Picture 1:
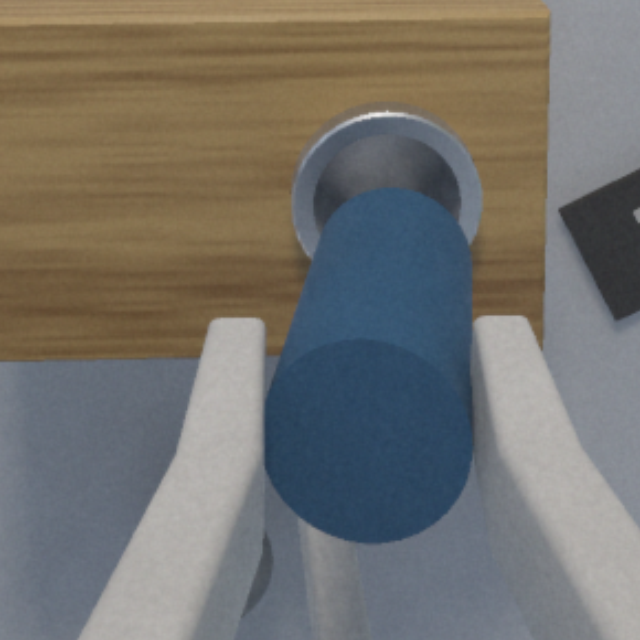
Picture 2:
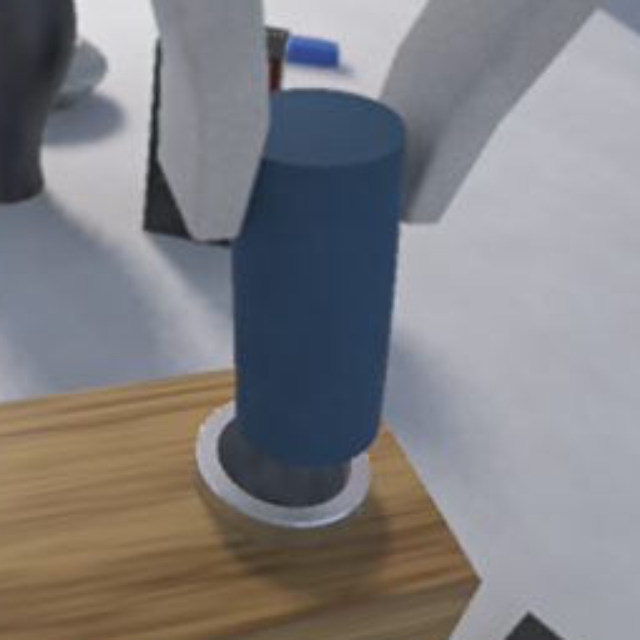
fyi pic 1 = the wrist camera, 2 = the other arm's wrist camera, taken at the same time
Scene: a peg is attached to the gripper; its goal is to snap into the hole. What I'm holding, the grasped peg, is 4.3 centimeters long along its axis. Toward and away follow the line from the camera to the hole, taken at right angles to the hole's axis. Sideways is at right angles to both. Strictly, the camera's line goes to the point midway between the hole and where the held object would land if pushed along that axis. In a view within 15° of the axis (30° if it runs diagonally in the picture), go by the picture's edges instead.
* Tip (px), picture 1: [393, 263]
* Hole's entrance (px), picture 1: [387, 205]
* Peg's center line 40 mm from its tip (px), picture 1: [367, 424]
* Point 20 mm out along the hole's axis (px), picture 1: [400, 271]
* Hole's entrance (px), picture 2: [284, 455]
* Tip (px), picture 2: [308, 414]
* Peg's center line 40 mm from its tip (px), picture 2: [315, 149]
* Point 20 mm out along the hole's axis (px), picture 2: [311, 350]
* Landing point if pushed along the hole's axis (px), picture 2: [292, 470]
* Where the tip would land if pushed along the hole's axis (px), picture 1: [386, 227]
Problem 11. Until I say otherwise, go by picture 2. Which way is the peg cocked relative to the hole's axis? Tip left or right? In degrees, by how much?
Right, 9°
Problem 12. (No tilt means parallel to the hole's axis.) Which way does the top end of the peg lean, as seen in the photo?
Left
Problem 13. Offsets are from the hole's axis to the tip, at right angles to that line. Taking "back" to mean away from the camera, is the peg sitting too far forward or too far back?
too far forward
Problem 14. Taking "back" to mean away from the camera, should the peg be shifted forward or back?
back
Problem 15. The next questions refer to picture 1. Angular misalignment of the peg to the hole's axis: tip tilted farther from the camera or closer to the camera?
Farther
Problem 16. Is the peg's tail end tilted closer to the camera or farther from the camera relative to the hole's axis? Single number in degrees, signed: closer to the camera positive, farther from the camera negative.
5
